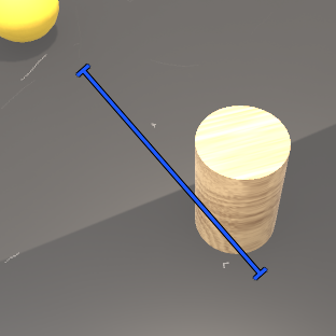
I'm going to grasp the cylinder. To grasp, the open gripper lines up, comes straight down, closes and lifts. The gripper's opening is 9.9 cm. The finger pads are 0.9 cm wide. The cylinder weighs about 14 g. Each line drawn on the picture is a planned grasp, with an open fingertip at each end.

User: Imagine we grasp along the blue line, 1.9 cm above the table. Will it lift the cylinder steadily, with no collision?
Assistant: No.
